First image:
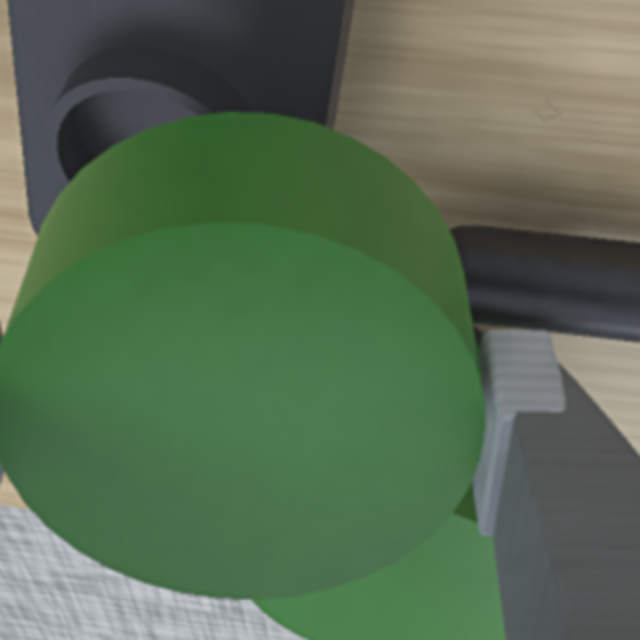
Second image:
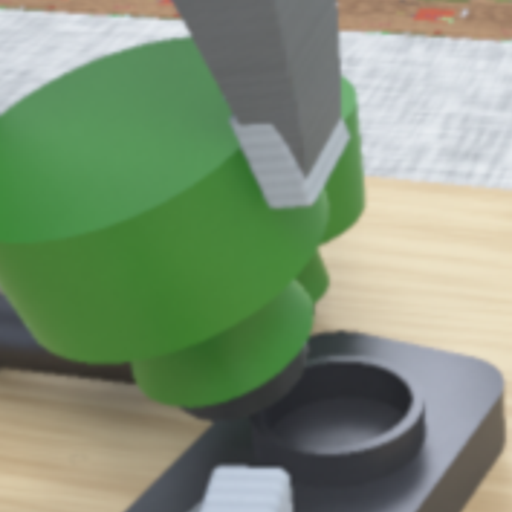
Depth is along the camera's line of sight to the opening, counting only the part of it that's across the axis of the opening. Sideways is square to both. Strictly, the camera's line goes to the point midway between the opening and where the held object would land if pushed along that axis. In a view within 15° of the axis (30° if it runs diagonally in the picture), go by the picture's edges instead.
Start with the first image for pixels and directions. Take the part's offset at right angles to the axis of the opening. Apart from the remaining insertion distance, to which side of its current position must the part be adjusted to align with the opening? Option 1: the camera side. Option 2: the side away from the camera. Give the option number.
2

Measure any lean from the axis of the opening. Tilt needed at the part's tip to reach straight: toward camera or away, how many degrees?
Toward, 15°

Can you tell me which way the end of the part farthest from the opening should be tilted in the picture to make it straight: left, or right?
Left

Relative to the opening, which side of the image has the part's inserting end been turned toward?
Left

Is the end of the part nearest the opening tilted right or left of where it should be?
left

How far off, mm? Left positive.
-17.4 mm

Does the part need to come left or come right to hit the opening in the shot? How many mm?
Left, 17.4 mm

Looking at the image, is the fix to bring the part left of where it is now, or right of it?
The fix is to bring it left.
